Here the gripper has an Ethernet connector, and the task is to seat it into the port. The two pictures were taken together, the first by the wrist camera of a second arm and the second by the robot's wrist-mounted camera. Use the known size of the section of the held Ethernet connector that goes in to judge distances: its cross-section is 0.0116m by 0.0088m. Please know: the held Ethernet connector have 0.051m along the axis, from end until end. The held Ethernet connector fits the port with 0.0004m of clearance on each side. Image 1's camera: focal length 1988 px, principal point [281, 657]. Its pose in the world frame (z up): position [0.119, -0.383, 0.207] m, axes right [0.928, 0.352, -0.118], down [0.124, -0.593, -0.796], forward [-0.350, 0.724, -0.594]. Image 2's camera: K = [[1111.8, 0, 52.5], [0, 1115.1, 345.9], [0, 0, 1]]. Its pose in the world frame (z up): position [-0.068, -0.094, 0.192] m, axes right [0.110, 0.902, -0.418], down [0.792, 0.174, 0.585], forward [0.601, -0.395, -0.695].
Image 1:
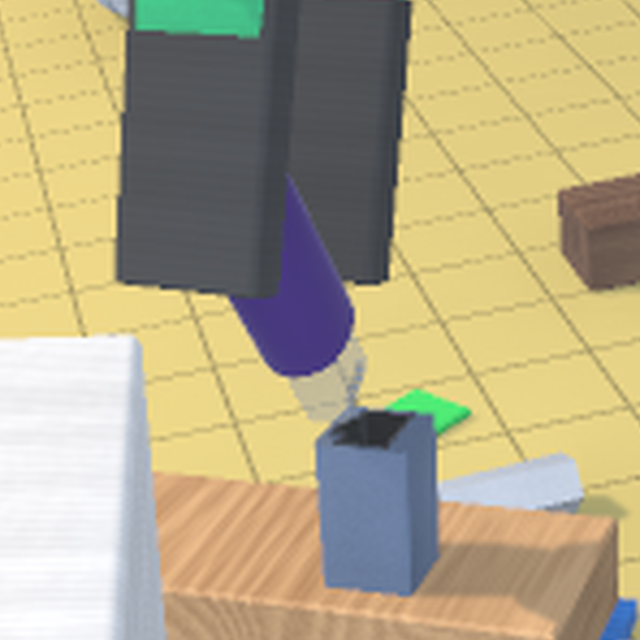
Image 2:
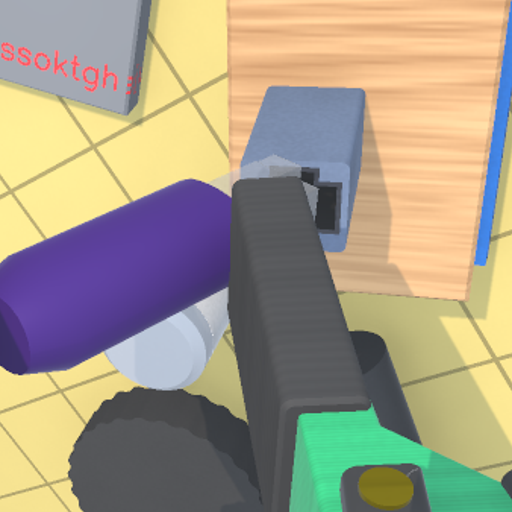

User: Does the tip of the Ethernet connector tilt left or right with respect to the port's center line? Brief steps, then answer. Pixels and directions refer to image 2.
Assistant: Tip at [285, 194]
30 mm back along its center line: [129, 269]
If it were straight, that would be at [250, 317]
The difference has a component of 131.6 px left
At about 7.96 px/mm, that's 131.6 / 7.96 = 16.5 mm
Its back end leans asin(16.5 / 30) = 33° that way, so its tip points right
So: Right
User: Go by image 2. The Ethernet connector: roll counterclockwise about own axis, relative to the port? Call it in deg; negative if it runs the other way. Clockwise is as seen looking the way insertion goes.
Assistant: -3
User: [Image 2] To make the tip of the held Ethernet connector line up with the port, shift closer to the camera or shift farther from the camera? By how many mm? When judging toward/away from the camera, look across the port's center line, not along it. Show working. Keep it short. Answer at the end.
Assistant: Image 2: tip at [285, 194], port at [293, 206]
Image 1: tip at [340, 392], port at [375, 429]
Let g be the gap along the axis, d the offset away from image 2's camera, and s the offset to the right in image 2
s ≈ -1.6 mm
In image 2 it looks -1.3 mm out along the axis: 0.52 g + 0.85 d + 0.01 s = -1.3
In image 1 it looks 6.0 mm out along the axis: 0.92 g - 0.21 d + 0.33 s = 6.0
Solving: g = 5.9 mm, d = -5.1 mm
So: 5.1 mm farther
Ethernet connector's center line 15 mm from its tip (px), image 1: [309, 334]
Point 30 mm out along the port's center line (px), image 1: [365, 243]
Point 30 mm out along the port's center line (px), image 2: [261, 324]
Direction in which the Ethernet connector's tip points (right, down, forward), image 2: [0.78, -0.39, 0.50]
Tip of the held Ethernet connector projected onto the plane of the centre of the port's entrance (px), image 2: [291, 174]
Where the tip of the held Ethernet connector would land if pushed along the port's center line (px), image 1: [342, 427]
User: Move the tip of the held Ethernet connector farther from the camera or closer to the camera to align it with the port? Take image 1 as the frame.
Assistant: Closer
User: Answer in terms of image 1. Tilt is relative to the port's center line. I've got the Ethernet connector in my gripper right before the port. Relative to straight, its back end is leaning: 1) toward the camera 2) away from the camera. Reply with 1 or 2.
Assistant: 1
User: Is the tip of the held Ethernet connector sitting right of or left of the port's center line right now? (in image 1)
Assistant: Left
